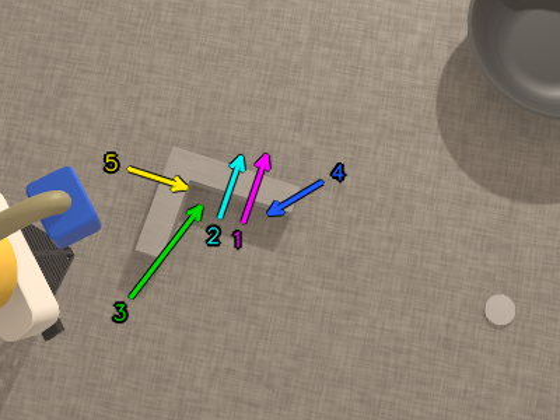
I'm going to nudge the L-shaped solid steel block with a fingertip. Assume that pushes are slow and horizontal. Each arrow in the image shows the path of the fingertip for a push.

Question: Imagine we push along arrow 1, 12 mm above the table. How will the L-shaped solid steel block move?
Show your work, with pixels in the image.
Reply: The push goes from [243, 221] to [266, 156].
In the image, it goes mostly up.
The center of mass is at [206, 194].
The push's line passes right of the center of mass.
Pushing up, right of the center of mass, turns it counterclockwise.
Answer: It slides, and turns counterclockwise by about 35° (seen from above).
